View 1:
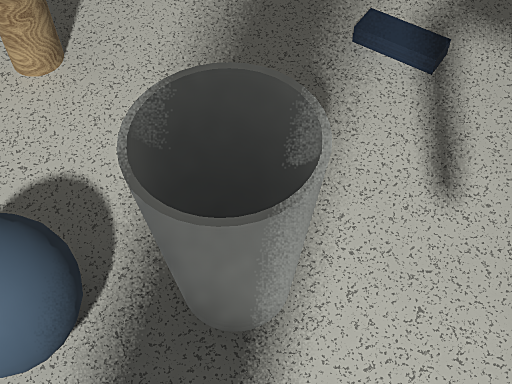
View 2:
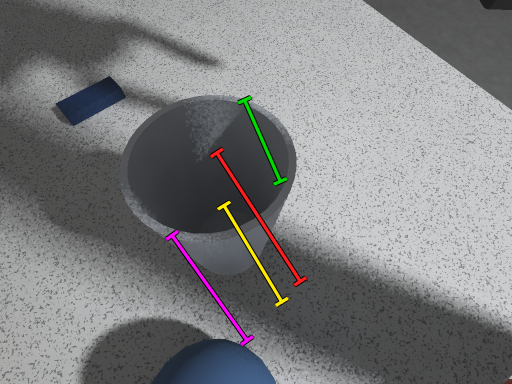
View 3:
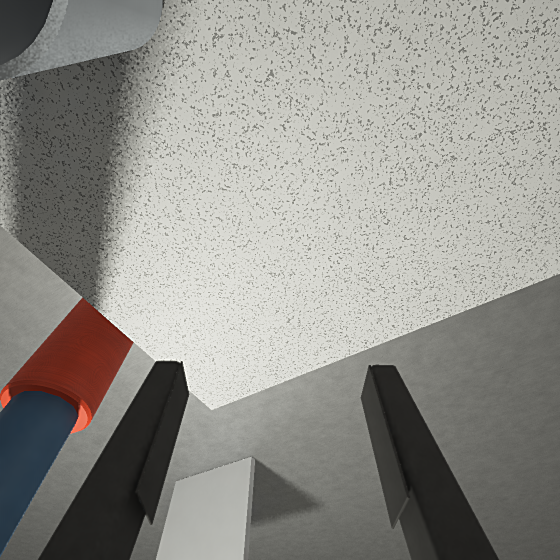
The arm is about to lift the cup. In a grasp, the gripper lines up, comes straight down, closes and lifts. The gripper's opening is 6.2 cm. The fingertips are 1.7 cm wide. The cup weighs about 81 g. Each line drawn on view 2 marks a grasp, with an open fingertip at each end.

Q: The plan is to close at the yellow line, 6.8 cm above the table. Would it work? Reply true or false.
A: true

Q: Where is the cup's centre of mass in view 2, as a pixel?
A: [221, 211]
